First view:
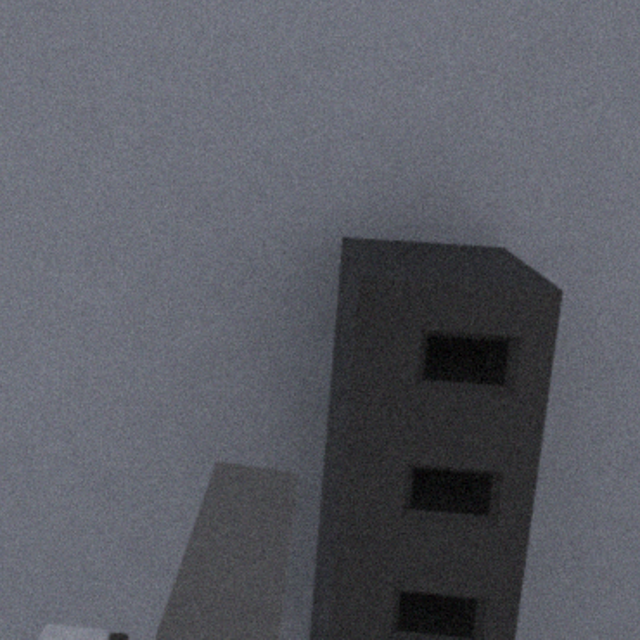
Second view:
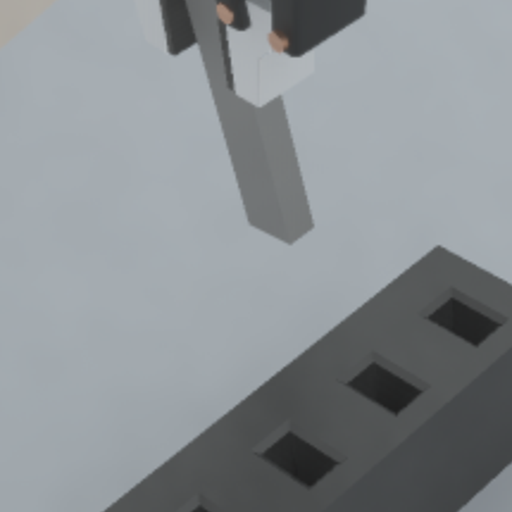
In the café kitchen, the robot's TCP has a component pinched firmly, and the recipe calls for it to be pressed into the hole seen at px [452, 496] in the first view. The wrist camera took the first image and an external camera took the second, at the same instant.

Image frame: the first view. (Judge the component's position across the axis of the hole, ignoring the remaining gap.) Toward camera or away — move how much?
19.8 mm away from the camera.
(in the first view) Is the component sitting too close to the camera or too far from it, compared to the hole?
Too close
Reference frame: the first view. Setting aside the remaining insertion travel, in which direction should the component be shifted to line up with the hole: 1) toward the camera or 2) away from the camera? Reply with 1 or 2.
2
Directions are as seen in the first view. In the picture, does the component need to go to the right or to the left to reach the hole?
It needs to go to the right.
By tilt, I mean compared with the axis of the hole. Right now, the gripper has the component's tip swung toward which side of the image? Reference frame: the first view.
Right
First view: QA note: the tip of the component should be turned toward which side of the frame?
Left
